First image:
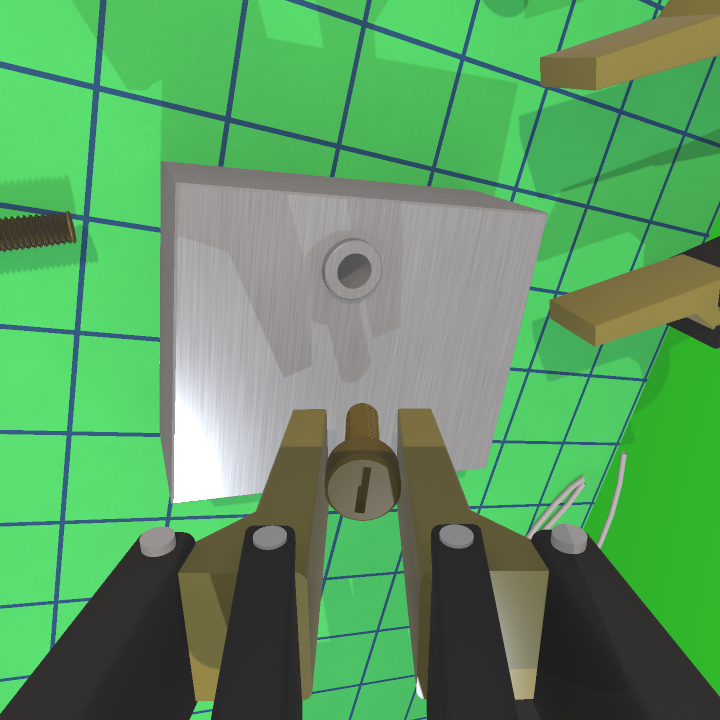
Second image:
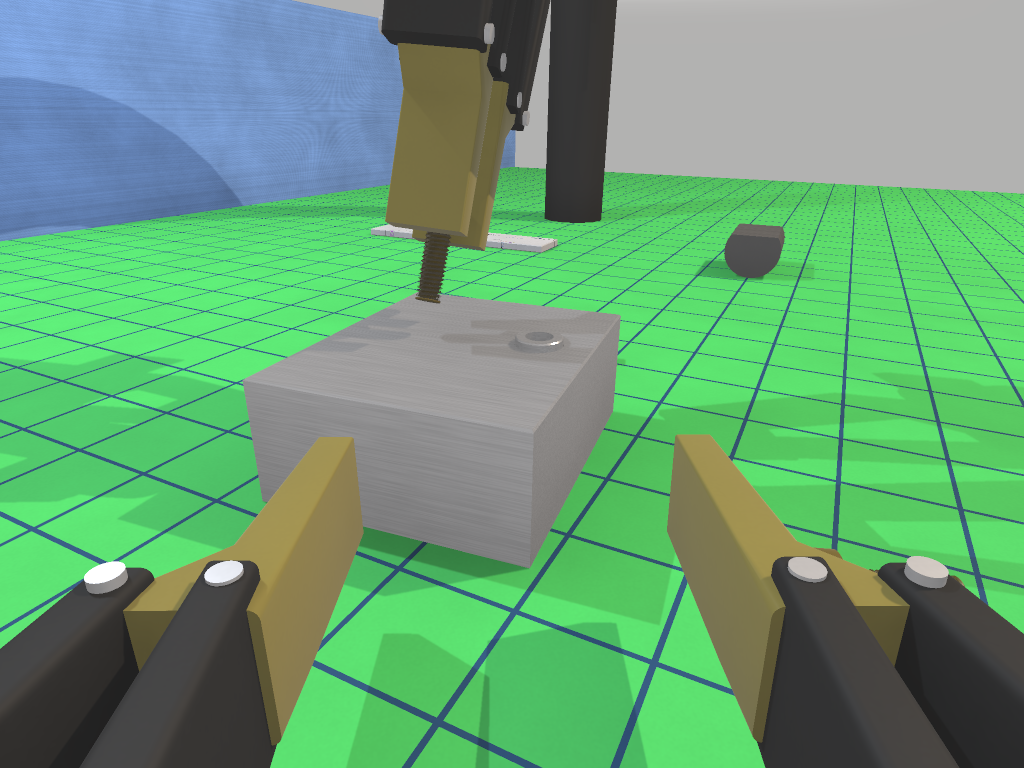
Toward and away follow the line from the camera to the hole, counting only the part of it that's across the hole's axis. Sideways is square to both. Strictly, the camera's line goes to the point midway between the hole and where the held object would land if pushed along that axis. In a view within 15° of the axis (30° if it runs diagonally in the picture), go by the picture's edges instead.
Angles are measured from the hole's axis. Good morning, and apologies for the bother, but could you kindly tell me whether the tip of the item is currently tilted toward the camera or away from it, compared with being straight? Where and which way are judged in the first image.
Away
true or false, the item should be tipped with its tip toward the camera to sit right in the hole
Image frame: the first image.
true
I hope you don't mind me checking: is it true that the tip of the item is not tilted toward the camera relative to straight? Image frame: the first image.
Yes
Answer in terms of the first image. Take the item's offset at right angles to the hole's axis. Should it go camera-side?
Yes.
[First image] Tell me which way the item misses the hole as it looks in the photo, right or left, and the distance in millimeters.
Left, 22.6 millimeters
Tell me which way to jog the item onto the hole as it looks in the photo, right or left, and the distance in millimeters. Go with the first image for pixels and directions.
Right, 22.6 millimeters
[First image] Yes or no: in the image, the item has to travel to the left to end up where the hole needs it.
No
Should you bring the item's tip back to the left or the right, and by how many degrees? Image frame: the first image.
The left, 13°
